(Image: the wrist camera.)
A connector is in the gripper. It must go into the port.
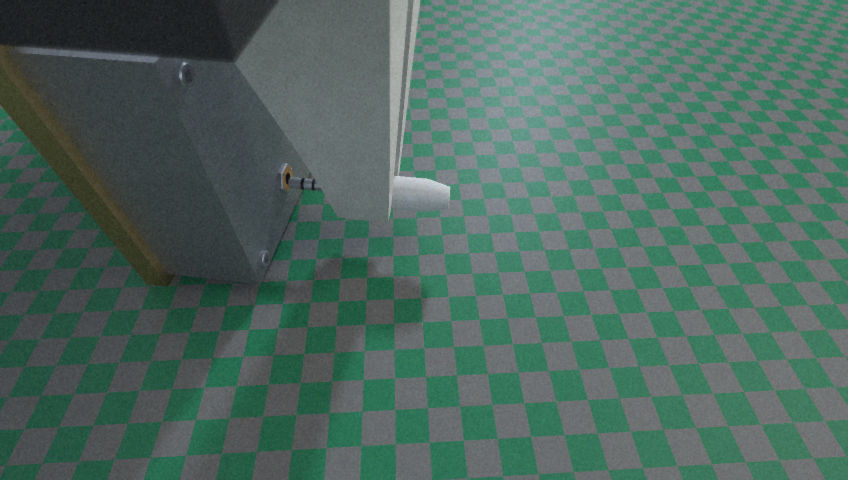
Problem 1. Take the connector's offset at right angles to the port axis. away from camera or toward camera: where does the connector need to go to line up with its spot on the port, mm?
away from camera, 2 mm
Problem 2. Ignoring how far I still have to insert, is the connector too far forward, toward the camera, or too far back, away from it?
It's too far forward.
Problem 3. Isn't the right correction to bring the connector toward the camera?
No
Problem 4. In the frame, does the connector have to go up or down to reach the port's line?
It has to go up in the frame.
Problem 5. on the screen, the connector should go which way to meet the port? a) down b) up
b
